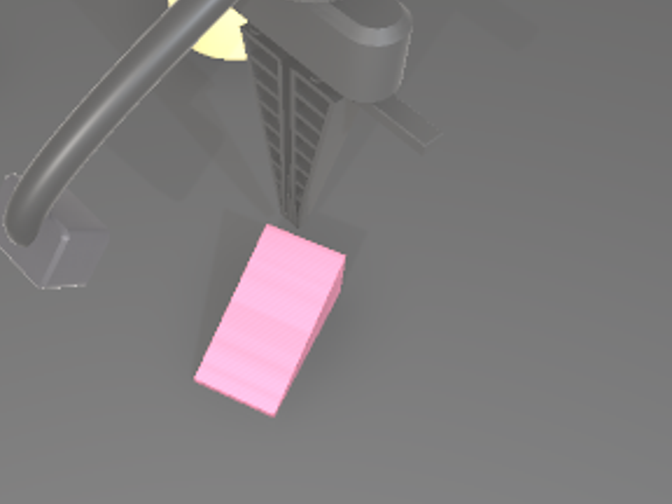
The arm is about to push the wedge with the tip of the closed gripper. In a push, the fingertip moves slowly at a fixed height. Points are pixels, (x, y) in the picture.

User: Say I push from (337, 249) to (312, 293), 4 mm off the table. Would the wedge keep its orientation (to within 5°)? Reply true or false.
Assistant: false
